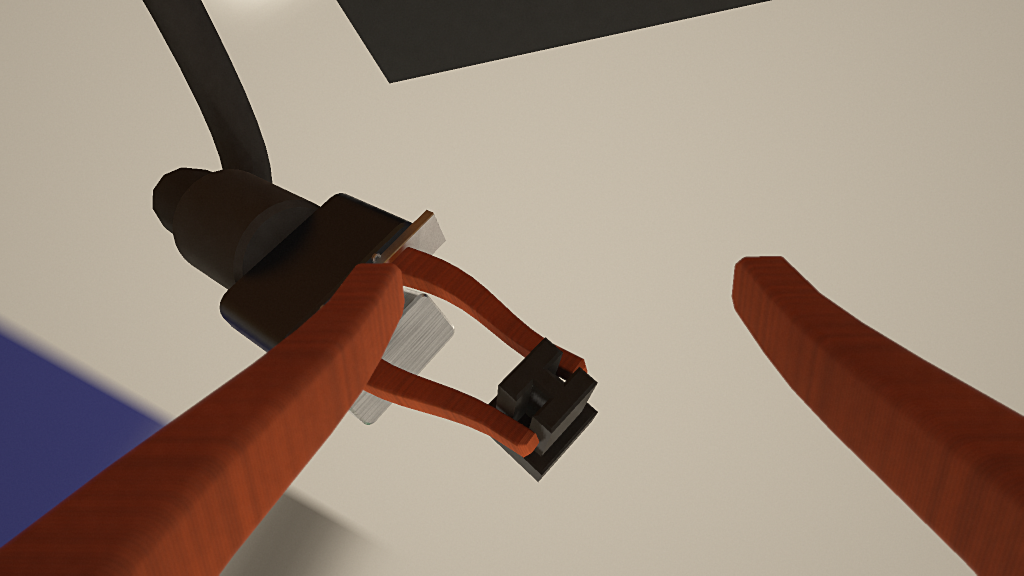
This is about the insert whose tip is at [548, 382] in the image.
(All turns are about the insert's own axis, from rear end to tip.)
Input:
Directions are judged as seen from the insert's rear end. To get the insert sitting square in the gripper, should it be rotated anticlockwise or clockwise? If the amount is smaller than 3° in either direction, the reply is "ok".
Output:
Clockwise
